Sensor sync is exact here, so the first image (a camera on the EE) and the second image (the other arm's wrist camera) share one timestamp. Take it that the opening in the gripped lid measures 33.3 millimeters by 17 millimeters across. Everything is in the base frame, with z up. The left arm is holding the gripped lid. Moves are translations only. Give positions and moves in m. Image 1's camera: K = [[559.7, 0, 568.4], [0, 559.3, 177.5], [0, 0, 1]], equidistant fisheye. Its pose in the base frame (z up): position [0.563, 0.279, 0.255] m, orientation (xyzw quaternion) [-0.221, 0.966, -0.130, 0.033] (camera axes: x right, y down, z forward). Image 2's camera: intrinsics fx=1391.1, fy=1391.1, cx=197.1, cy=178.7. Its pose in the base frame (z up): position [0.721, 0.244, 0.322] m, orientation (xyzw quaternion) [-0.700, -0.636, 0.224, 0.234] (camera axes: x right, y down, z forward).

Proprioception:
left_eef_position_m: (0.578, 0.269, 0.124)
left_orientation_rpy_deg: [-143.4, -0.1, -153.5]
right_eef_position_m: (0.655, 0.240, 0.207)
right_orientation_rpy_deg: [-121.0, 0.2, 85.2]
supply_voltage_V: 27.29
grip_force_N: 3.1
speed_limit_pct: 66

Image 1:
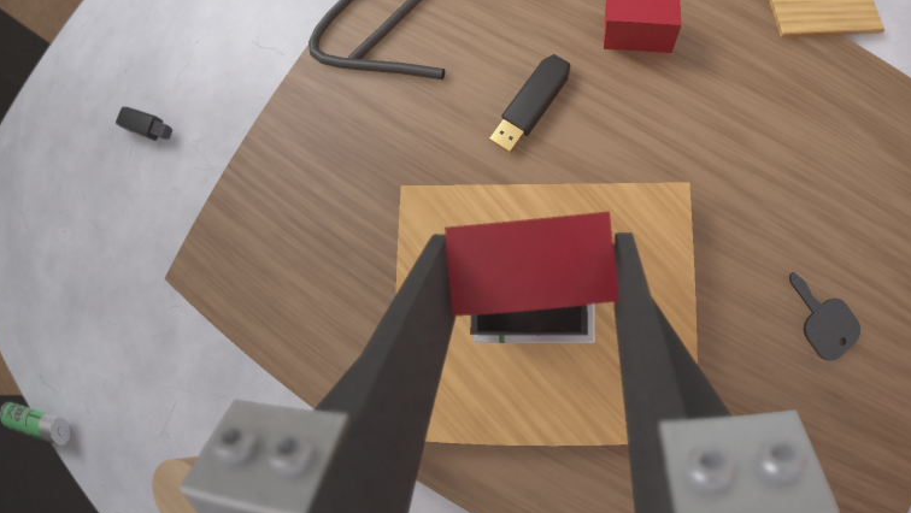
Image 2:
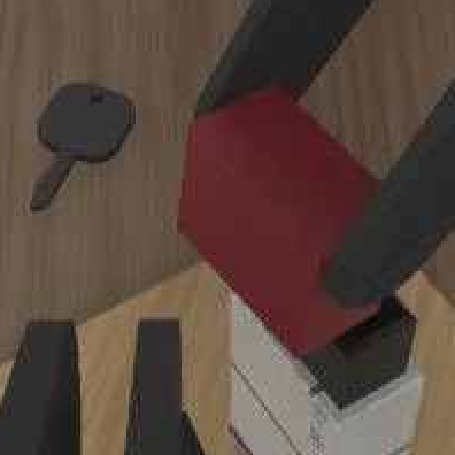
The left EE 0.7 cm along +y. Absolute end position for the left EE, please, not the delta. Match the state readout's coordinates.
(0.578, 0.276, 0.124)
